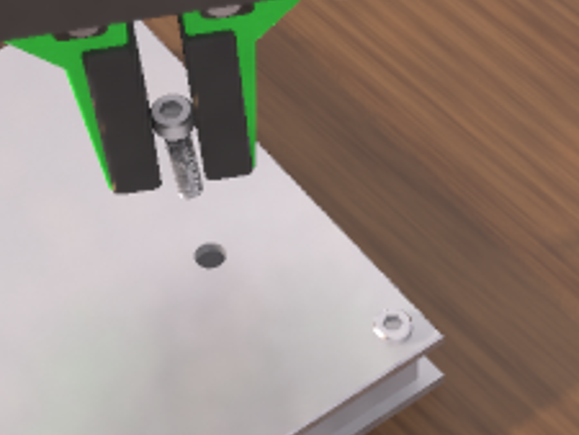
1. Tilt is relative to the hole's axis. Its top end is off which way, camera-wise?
Toward the camera.

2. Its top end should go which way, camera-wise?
Away from the camera.

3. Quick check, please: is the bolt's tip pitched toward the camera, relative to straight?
No

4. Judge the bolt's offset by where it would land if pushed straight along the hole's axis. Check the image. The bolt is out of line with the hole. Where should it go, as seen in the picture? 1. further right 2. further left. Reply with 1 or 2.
1

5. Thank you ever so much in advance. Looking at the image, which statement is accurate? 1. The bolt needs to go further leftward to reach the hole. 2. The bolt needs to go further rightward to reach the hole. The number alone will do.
2

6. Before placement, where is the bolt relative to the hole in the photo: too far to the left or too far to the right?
It's too far to the left.

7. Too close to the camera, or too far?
Too far.

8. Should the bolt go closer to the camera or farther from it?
Closer

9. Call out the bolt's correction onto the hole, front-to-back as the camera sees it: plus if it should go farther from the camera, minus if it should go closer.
-2.4 mm

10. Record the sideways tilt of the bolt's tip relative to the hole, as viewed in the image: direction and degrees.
Right, 2°

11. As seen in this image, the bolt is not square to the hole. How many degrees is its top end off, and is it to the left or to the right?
2 degrees, to the left

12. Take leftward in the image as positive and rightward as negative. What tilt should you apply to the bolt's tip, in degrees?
2°
